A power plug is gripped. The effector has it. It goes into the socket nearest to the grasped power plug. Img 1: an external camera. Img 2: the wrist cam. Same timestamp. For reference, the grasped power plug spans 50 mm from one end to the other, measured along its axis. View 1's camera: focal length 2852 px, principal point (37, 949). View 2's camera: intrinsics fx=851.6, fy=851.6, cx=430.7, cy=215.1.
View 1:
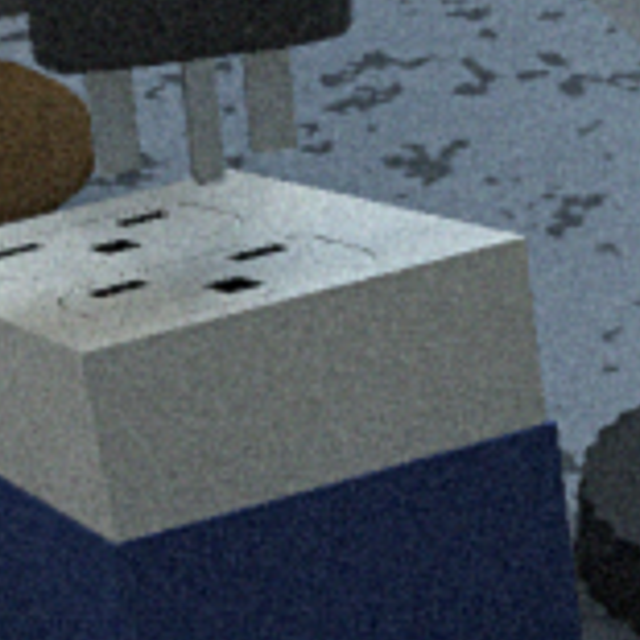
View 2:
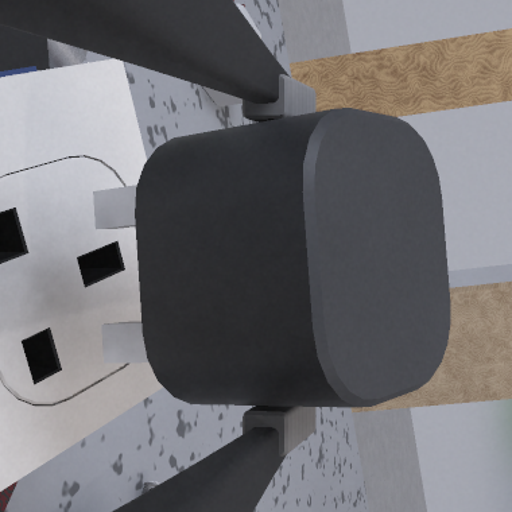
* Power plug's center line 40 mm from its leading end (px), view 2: (336, 257)
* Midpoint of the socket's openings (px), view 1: (213, 278)
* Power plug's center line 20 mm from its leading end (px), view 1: (188, 21)
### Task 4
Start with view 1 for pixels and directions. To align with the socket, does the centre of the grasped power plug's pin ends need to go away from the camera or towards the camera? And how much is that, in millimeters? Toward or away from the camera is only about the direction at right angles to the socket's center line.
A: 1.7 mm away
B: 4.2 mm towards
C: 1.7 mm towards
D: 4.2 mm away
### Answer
D
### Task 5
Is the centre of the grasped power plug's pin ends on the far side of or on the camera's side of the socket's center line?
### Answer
Camera's side
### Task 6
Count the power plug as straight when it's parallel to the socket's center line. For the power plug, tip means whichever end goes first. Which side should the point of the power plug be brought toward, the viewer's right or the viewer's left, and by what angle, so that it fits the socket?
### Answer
The viewer's right, 4°
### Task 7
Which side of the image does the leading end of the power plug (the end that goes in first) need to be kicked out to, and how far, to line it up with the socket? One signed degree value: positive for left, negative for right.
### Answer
-4°
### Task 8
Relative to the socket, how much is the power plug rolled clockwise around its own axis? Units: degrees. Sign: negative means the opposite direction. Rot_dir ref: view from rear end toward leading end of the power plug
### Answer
17
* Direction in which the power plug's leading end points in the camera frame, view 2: [-0.88, 0.09, 0.47]
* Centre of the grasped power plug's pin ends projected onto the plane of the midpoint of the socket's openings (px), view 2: (89, 272)
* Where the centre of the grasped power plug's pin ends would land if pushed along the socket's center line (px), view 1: (220, 283)
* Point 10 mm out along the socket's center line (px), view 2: (108, 277)
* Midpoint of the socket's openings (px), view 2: (69, 277)
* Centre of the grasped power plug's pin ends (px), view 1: (203, 172)
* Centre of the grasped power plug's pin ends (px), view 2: (149, 272)
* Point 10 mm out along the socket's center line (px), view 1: (202, 207)
